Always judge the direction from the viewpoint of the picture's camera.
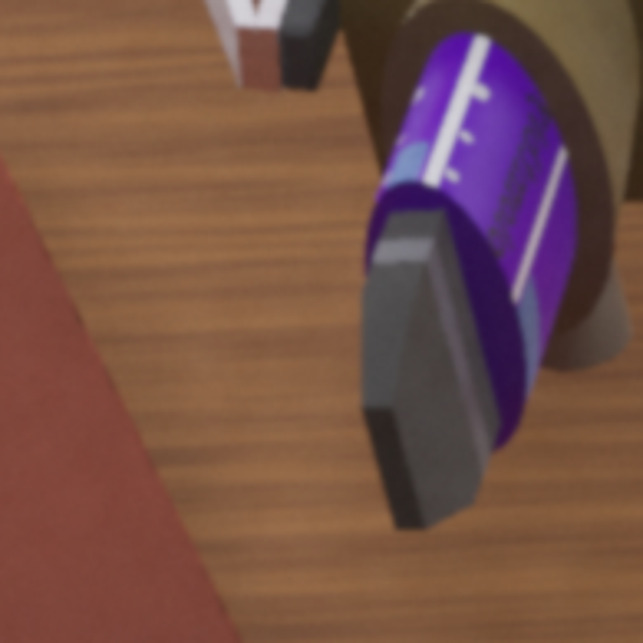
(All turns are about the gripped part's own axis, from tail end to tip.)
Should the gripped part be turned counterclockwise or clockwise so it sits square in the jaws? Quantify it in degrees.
Clockwise, 11 degrees
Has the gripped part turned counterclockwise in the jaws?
Yes
